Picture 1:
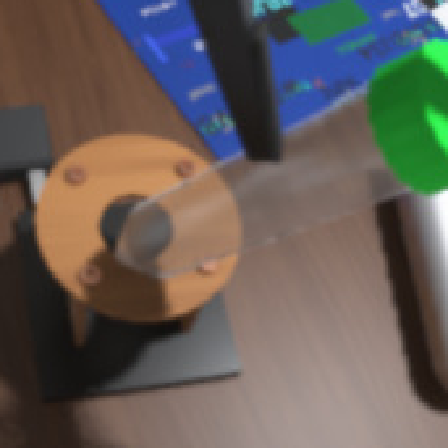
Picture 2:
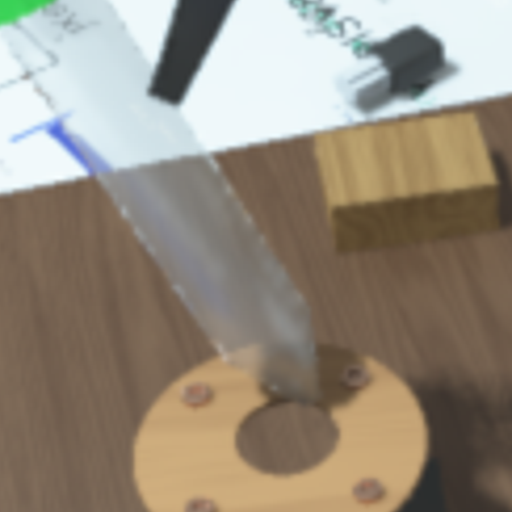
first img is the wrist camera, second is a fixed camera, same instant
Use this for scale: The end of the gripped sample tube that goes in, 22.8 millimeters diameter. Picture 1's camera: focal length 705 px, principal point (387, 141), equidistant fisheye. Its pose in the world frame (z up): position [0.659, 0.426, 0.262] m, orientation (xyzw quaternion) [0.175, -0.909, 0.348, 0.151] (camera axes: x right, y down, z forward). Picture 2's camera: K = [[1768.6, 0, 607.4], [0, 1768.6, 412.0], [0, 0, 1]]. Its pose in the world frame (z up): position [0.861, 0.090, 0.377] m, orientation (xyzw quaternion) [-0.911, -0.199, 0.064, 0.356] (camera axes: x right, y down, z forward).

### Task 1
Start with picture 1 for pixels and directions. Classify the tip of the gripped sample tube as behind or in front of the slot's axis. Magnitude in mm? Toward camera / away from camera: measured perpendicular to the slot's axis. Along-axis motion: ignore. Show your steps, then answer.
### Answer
Picture 1: tip at (123, 254), slot at (136, 227)
Picture 2: tip at (310, 398), slot at (287, 436)
Let g be the gap along the axis, d the offset away from picture 1's camera, and s the offset to the right in picture 1
s ≈ -2.4 mm
In picture 1 it looks -9.2 mm out along the axis: 0.5 g + 0.87 d + 0.01 s = -9.2
In picture 2 it looks 8.1 mm out along the axis: 0.67 g - 0.68 d + 0.29 s = 8.1
Solving: g = 1.5 mm, d = -11.4 mm
So: In front, 11.4 mm

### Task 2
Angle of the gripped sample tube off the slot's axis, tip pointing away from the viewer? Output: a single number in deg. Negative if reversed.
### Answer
+7
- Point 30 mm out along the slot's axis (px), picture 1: (147, 176)
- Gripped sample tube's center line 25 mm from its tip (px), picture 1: (166, 235)
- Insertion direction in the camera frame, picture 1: [-0.40, 0.58, 0.71]
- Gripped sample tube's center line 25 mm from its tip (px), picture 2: (256, 318)
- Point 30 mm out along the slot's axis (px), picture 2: (272, 347)
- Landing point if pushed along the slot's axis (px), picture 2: (310, 402)
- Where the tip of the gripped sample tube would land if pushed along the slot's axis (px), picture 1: (122, 256)

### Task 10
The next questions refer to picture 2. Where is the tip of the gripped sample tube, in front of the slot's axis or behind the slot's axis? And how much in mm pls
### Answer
Behind, 9.6 mm

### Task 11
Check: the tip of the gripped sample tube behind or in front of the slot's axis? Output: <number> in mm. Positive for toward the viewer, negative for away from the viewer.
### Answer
-9.6
